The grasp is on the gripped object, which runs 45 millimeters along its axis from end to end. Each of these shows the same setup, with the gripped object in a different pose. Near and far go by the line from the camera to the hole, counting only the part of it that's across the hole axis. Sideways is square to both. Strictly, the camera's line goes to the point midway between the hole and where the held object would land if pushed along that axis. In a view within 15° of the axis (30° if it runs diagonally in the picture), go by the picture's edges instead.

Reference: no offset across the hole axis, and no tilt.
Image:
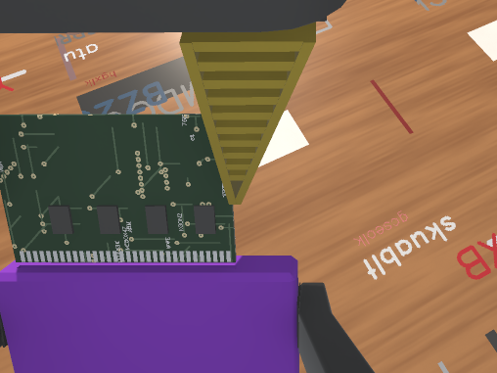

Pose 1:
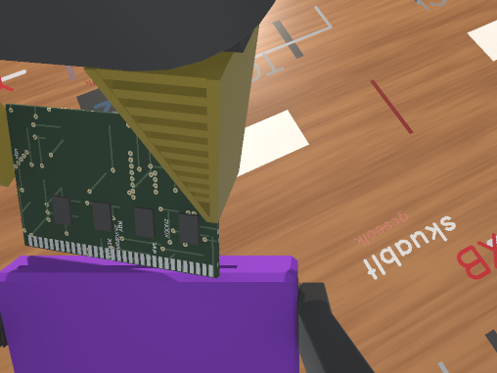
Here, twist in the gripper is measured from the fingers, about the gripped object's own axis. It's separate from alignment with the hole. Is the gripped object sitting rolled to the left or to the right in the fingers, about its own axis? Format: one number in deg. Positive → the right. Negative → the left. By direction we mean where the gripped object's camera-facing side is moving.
2.2

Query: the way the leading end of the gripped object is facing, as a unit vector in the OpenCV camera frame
[-0.04, 0.96, 0.27]

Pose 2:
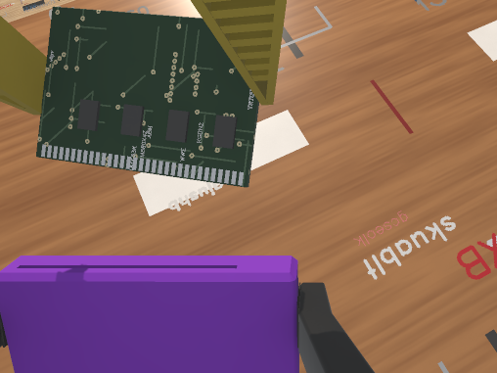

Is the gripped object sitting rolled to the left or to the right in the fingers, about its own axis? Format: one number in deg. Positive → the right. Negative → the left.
2.3

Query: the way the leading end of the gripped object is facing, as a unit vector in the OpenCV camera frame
[-0.13, 0.99, 0.03]

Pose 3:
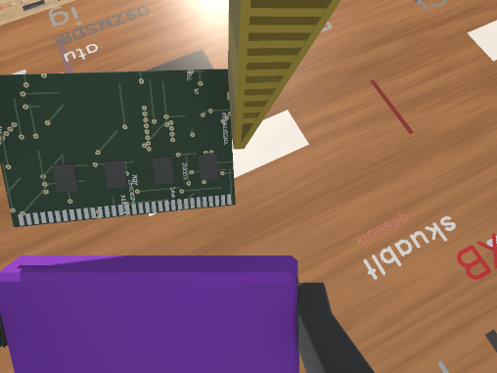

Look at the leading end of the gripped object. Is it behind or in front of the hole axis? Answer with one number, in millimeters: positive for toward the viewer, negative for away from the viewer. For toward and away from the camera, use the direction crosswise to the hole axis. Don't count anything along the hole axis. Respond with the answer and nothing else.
-11.8

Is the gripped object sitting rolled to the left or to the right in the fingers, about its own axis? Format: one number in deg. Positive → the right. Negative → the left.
0.0

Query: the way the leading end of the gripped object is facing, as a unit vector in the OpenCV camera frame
[0.00, 0.95, 0.30]

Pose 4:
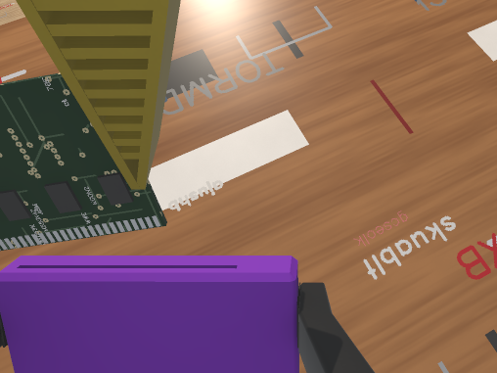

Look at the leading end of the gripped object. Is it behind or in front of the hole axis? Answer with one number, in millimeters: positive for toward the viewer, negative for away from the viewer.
1.5

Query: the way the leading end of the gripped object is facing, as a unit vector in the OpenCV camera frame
[0.17, 0.82, 0.55]

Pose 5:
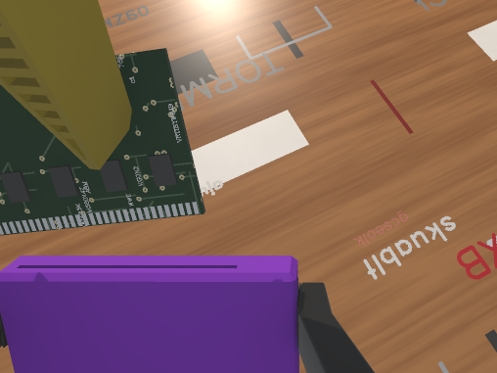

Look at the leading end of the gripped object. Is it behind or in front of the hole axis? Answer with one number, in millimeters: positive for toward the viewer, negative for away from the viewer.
1.4

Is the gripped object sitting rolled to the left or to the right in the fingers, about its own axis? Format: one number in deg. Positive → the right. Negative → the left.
21.5

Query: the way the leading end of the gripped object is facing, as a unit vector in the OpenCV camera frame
[0.14, 0.93, 0.35]

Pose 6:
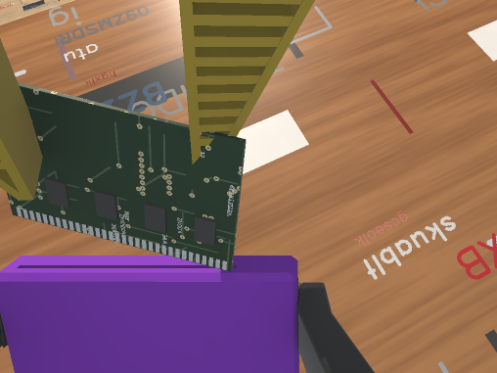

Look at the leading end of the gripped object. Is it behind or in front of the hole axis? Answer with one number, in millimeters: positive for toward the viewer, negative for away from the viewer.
2.9

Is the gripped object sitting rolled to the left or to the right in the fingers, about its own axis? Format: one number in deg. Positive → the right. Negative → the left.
-23.4

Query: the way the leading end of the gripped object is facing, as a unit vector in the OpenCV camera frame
[-0.17, 0.79, 0.59]

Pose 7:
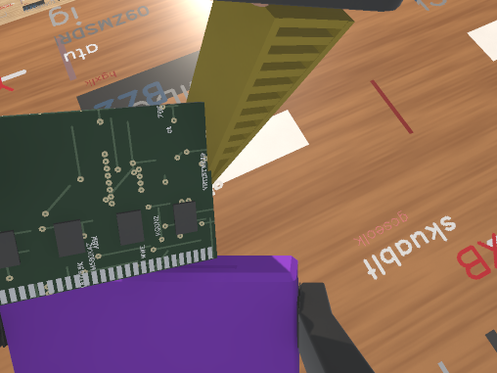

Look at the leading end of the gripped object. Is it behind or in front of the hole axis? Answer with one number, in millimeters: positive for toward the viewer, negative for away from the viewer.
18.1

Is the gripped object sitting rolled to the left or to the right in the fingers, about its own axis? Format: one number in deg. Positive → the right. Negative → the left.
-16.6

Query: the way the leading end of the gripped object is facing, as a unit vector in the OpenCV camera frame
[0.00, 0.95, 0.30]
